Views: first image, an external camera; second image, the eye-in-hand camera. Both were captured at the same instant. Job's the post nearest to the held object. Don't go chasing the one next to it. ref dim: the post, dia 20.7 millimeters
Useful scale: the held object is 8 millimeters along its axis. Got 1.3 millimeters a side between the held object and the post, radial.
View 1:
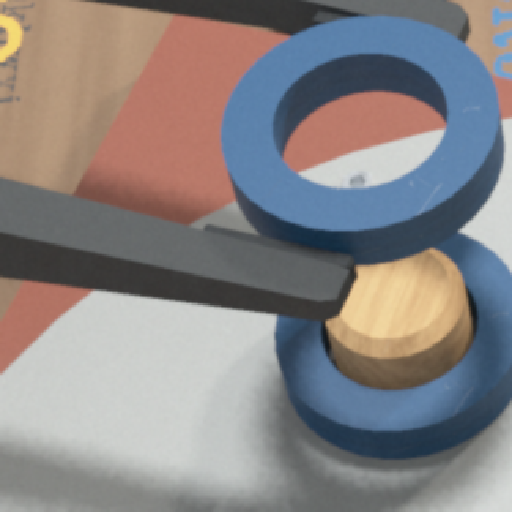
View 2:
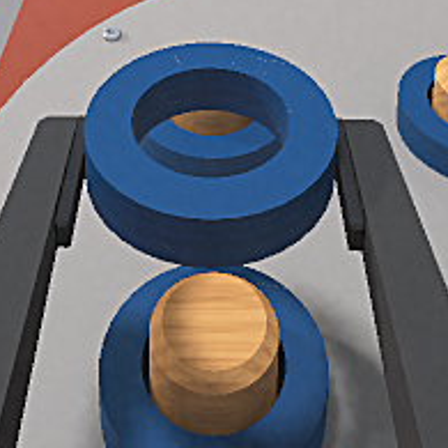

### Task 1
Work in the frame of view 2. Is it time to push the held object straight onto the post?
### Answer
Yes. It's lined up and straight, so slide it straight on.
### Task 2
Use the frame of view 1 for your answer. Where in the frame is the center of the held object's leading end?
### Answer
(368, 157)
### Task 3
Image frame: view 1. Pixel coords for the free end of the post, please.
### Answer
(392, 290)
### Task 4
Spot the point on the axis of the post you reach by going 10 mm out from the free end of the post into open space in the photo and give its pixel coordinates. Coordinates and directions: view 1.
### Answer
(383, 248)
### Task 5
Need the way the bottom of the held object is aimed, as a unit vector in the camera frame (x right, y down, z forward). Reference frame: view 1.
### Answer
[0.04, 0.64, 0.77]
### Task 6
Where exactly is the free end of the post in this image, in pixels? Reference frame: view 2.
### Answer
(214, 319)
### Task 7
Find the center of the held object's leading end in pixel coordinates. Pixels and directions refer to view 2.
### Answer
(210, 163)
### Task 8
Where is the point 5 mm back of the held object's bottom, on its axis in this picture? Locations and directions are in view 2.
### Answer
(210, 134)
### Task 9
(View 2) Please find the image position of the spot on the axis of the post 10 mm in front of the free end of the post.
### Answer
(214, 268)
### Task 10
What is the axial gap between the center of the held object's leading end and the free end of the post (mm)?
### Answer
29.5 mm
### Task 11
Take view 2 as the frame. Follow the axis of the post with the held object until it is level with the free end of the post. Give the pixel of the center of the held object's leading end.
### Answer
(208, 317)
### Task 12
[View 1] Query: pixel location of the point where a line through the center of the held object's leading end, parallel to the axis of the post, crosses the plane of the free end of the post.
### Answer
(396, 286)
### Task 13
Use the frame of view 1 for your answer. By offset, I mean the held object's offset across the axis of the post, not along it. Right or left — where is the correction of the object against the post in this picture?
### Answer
Left
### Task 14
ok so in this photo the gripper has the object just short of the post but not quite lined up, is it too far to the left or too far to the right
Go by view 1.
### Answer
too far to the right
